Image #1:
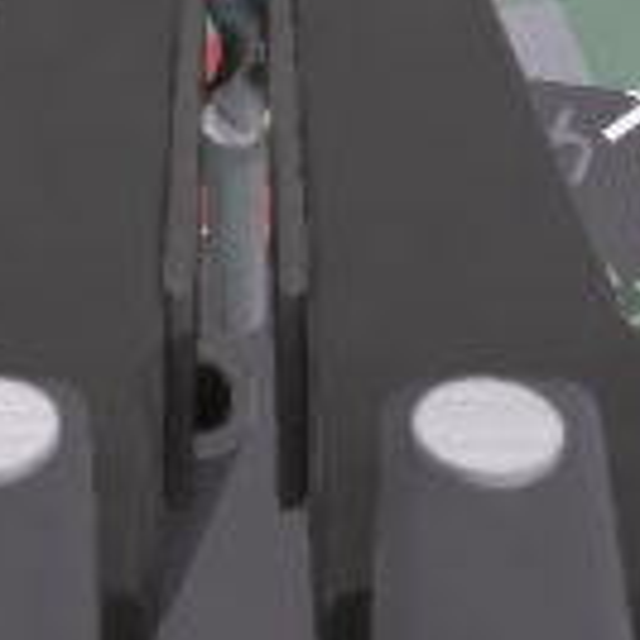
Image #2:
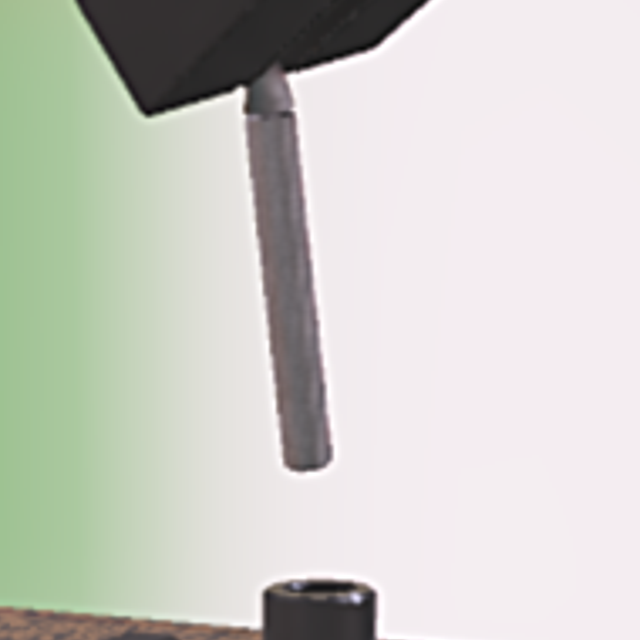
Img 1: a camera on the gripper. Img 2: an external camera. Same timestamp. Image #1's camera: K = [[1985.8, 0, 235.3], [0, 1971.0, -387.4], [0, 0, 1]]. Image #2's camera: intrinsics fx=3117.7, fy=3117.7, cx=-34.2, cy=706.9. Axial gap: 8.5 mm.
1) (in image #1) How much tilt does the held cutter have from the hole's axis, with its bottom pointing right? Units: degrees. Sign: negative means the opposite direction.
9
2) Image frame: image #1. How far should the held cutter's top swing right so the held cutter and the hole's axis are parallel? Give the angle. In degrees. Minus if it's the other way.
9
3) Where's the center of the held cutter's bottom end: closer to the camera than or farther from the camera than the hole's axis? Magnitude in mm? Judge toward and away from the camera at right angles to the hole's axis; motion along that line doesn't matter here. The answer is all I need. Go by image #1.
farther, 2 mm
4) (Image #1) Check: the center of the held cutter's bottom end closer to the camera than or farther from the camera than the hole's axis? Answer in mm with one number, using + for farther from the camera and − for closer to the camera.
2
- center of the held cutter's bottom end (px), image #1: [234, 312]
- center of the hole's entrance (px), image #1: [197, 393]
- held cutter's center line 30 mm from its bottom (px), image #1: [234, 75]
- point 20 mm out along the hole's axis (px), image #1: [245, 262]
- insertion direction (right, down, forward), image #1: [-0.16, 0.68, 0.71]
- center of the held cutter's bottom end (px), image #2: [308, 466]
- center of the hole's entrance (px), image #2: [319, 587]
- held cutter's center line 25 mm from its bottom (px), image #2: [270, 123]
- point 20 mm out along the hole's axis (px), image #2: [319, 310]
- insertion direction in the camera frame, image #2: [0.02, 0.98, 0.22]
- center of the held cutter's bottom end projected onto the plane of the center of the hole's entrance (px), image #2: [309, 582]
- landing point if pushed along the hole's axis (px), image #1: [214, 365]
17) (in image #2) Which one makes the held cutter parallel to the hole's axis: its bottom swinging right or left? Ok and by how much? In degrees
left, 6°
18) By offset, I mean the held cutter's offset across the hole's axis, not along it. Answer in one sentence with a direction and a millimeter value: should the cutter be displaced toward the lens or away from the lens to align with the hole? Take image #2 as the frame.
It should be displaced 2 mm toward the lens.
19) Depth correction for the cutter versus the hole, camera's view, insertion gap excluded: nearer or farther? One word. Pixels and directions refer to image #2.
nearer
